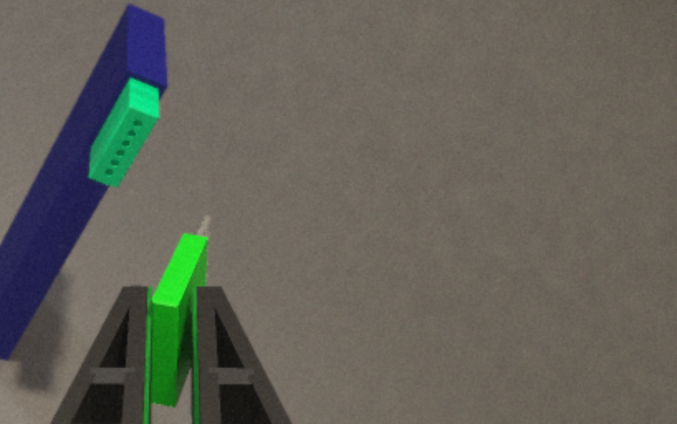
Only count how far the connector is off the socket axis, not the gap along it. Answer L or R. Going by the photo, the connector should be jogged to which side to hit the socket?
L
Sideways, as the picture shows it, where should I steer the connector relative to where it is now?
Further left
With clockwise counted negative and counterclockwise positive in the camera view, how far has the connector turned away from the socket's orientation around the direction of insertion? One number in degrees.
+27°
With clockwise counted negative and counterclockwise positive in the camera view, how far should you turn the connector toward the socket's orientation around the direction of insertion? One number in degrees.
-27°
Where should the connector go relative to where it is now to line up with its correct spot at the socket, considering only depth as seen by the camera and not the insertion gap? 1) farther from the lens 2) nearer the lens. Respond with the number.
1
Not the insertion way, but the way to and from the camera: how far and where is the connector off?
6.1 mm too close to the camera
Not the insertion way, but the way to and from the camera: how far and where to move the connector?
6.1 mm farther from the camera
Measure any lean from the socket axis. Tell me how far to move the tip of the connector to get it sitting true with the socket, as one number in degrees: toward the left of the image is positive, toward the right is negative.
16°
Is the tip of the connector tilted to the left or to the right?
The tip is tilted to the right.
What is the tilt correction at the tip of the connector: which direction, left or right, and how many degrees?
Left, 16°
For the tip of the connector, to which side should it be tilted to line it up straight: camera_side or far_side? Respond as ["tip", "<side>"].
["tip", "camera_side"]
